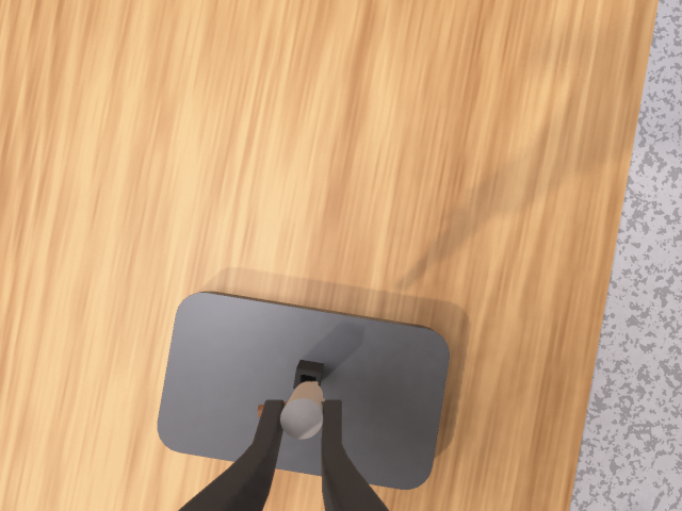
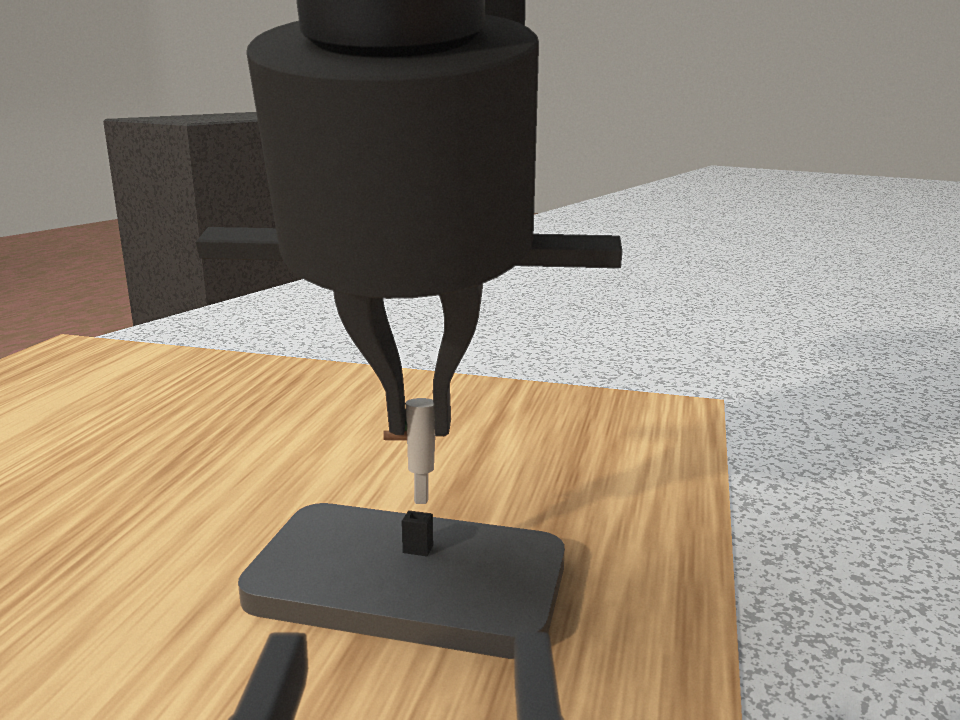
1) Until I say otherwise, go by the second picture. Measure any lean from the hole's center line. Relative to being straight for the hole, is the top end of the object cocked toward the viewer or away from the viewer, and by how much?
Away from the viewer, 4°
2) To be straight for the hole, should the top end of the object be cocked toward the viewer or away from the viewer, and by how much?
Toward the viewer, 4°
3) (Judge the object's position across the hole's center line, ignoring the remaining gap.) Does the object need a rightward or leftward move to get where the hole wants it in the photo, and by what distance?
Leftward, 1.4 mm
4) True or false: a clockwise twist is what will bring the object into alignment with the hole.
True
